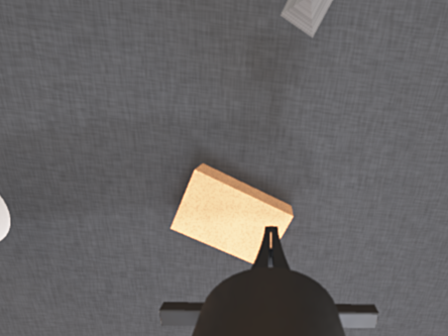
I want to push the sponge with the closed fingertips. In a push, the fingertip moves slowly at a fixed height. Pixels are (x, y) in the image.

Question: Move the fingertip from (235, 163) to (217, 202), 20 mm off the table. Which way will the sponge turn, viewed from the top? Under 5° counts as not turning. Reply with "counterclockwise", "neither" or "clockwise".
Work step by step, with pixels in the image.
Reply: In the image, it goes mostly down.
The center of mass is at (233, 216).
The push's line passes left of the center of mass.
Pushing down, left of the center of mass, turns it counterclockwise.
Answer: counterclockwise
